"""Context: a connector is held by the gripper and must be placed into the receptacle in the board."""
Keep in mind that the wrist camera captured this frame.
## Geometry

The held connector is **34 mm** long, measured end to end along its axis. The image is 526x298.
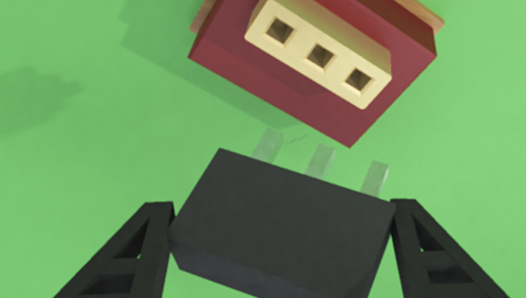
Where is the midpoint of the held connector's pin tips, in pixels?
[327, 151]
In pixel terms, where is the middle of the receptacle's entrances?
[319, 58]
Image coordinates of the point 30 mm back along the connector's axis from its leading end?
[268, 270]
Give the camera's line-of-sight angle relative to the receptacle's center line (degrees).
32 degrees
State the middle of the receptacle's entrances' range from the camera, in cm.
14.8 cm
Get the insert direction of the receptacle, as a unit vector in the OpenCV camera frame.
[0.03, -0.70, 0.71]
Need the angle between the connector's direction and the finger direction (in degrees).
29 degrees
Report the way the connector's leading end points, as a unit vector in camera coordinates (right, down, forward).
[0.34, -0.77, 0.53]
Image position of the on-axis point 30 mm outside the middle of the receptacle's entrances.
[311, 132]
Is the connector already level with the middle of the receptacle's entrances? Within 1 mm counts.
No
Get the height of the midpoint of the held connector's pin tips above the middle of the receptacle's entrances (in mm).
34.1 mm
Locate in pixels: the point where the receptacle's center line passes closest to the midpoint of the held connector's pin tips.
[309, 144]
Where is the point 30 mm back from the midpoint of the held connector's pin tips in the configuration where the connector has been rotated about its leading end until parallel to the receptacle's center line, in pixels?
[317, 262]
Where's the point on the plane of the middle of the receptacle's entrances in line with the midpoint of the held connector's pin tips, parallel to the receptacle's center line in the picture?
[334, 64]
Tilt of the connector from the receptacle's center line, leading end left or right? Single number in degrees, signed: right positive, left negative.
17
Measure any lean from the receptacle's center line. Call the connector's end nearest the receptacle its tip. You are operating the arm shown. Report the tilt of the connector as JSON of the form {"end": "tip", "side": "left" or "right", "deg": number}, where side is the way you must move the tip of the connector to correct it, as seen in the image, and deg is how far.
{"end": "tip", "side": "left", "deg": 17}
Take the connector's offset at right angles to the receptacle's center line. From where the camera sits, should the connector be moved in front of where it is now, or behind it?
in front
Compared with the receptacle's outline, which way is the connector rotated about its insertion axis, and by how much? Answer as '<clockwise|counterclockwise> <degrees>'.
counterclockwise 31
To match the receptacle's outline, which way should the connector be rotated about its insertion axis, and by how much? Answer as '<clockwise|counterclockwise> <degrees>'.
clockwise 31
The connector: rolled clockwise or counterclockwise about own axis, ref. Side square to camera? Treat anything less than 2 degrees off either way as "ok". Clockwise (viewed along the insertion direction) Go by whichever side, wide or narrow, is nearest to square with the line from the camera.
Counterclockwise
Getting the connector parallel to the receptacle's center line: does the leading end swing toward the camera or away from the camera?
Away
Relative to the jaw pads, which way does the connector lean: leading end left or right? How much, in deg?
Right, 24 degrees
